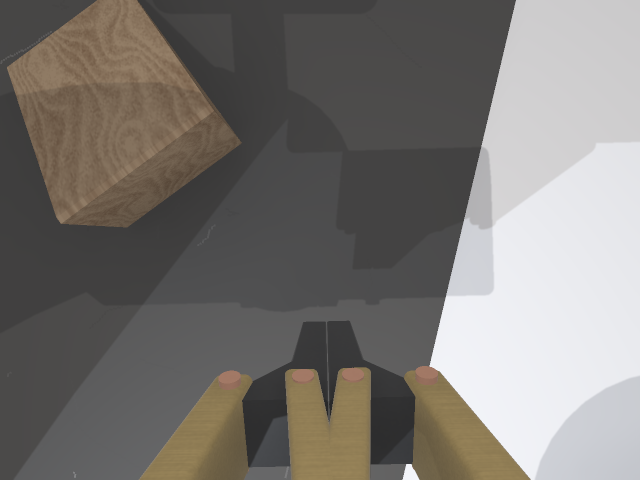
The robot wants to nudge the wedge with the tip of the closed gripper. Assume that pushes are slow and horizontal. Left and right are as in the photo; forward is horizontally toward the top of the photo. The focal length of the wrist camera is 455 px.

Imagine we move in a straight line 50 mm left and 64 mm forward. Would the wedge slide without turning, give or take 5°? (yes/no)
no
